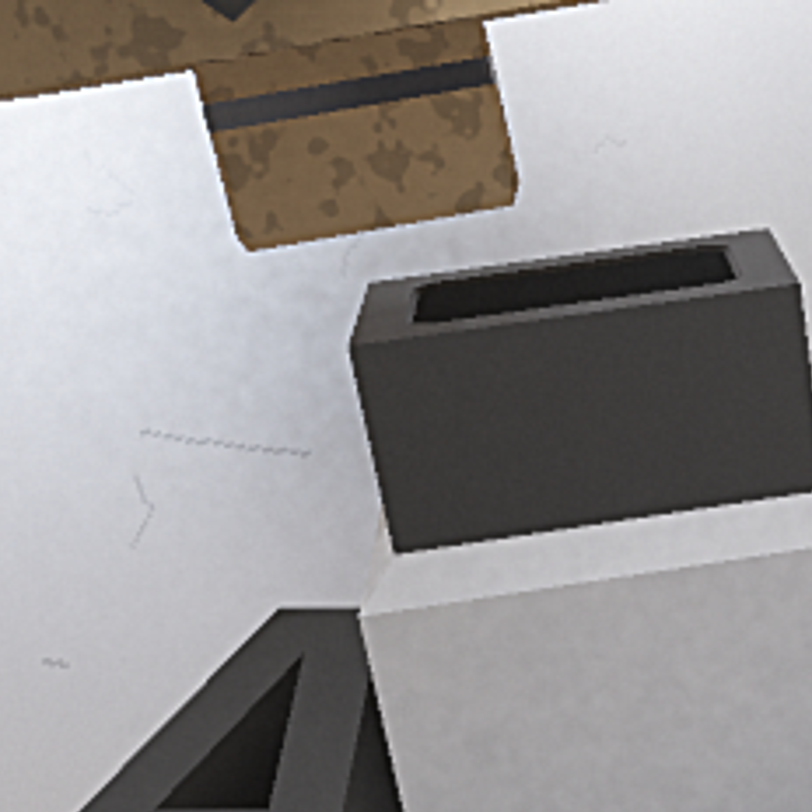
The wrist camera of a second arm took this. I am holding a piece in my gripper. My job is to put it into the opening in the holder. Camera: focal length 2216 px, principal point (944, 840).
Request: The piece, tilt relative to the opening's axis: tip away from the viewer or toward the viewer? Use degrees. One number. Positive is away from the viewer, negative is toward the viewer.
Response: -5
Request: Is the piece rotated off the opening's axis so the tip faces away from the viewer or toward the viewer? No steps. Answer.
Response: Toward
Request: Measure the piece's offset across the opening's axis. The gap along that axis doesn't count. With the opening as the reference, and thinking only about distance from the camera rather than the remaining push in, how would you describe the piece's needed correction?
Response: Closer to the camera
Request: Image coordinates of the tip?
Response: (386, 223)
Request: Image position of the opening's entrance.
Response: (573, 282)
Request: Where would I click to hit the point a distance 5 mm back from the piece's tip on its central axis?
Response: (354, 88)
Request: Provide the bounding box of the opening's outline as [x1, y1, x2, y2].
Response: [408, 243, 739, 325]
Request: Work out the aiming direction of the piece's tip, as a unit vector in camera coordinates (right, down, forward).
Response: [0.16, 0.92, 0.36]
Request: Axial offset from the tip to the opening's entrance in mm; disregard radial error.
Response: 2.3 mm
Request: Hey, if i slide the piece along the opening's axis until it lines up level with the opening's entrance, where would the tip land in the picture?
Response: (399, 284)
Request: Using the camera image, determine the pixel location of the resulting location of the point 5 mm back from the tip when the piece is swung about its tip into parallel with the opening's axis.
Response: (358, 88)
